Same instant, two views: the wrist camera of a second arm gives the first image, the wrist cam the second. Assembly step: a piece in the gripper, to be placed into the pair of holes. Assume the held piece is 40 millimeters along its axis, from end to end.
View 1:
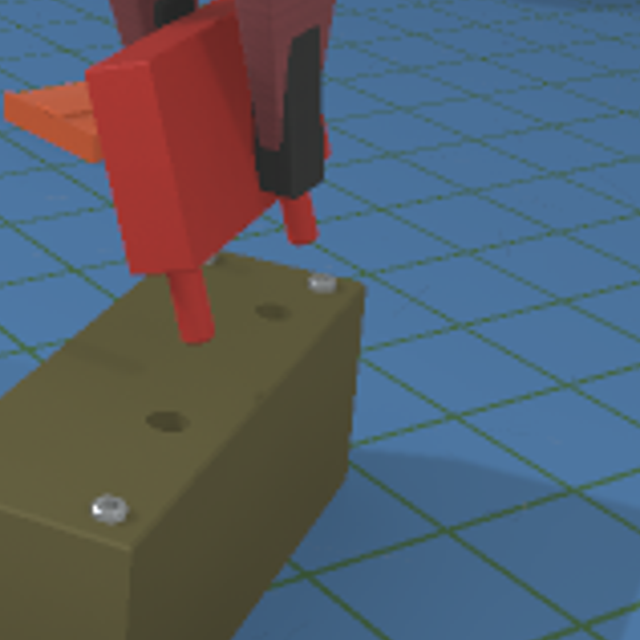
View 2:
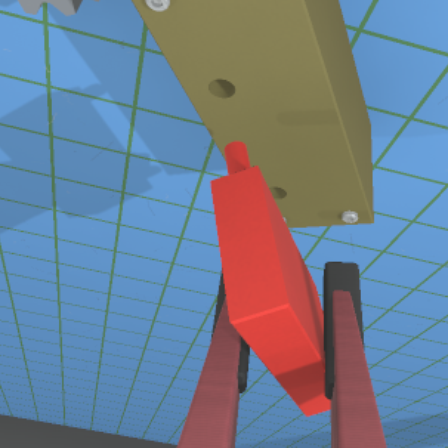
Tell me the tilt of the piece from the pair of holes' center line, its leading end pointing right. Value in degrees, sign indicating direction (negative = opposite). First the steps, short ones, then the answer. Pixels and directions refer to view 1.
Leading end at (255, 287)
30 mm back along its center line: (211, 87)
If it were straight, that would be at (271, 89)
The difference has a component of 60.1 px left
At about 7.17 px/mm, that's 60.1 / 7.17 = 8.4 mm
Its tail end leans asin(8.4 / 30) = 16° that way, so its leading end points right
=> 16

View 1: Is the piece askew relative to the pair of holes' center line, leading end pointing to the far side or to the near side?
Near side

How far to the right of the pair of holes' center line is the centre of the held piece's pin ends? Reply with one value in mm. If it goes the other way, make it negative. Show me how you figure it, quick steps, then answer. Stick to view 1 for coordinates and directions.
Leading end at (255, 287), pair of holes at (225, 363)
Gap along the axis ≈ 7.7 mm
Pushed straight in, it lands at (251, 336)
Its miss has a component of 23.7 px right
Scale that way ≈ 7.04 px/mm
Offset = 23.7 / 7.04 = 3.4 mm
=> 3.4

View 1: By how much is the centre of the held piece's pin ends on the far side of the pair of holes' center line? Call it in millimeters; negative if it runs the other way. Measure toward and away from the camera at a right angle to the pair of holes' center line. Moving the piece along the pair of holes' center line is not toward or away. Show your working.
View 1: leading end at (255, 287), pair of holes at (225, 363)
View 2: leading end at (261, 198), pair of holes at (251, 146)
Let g be the gap along the axis, d the offset away from view 1's camera, and s the offset to the right in view 1
s ≈ 3.4 mm
In view 1 it looks 11.2 mm out along the axis: 0.9 g + 0.44 d = 11.2
In view 2 it looks 4.1 mm across the axis (right is positive): 0.68 d - 0.74 s = 4.1
Solving: g = 7.7 mm, d = 9.7 mm
=> 9.7

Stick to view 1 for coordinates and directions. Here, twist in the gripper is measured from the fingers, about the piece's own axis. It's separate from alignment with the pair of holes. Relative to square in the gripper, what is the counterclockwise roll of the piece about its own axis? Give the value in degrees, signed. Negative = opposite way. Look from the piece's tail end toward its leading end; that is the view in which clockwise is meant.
16
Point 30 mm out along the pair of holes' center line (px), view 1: (240, 162)
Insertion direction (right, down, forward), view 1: [-0.03, 0.95, 0.30]
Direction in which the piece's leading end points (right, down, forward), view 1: [0.23, 0.96, 0.15]
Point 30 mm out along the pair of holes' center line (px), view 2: (233, 268)
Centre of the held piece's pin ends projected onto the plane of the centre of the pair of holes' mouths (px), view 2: (264, 171)
